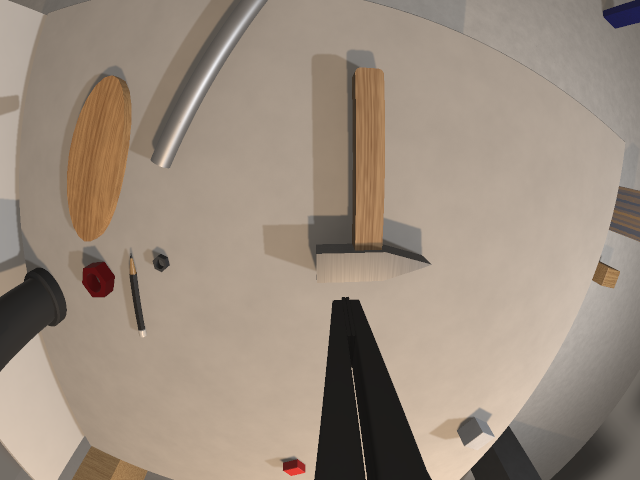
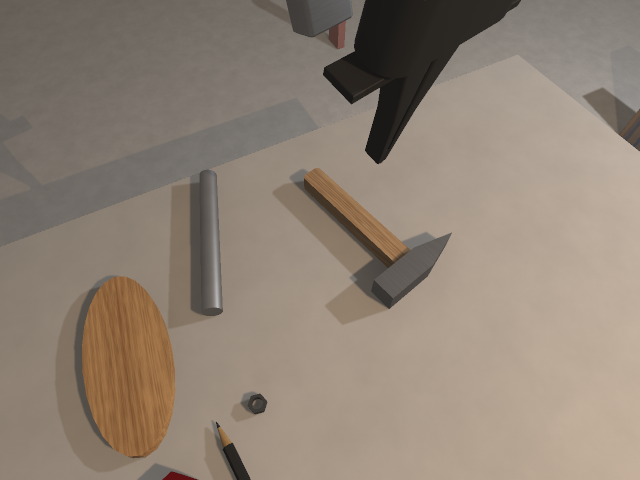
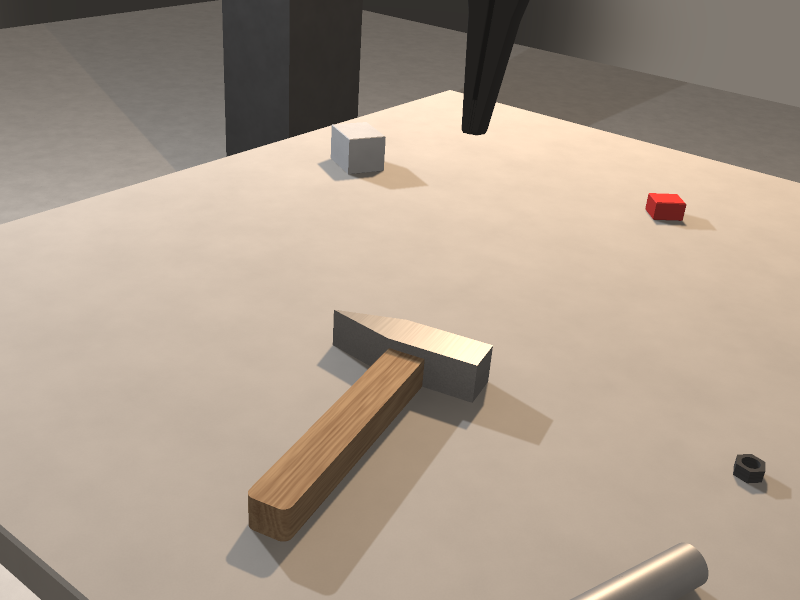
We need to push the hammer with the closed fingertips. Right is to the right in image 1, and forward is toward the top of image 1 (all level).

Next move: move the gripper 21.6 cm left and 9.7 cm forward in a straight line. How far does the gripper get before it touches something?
All the way
